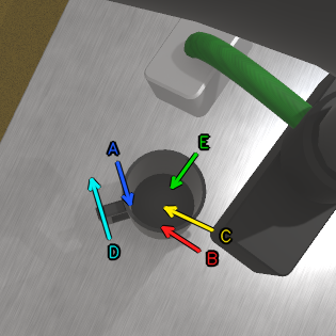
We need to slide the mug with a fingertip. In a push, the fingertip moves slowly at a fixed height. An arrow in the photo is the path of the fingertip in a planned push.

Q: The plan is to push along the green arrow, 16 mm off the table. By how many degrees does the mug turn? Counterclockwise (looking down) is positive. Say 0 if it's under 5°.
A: 0
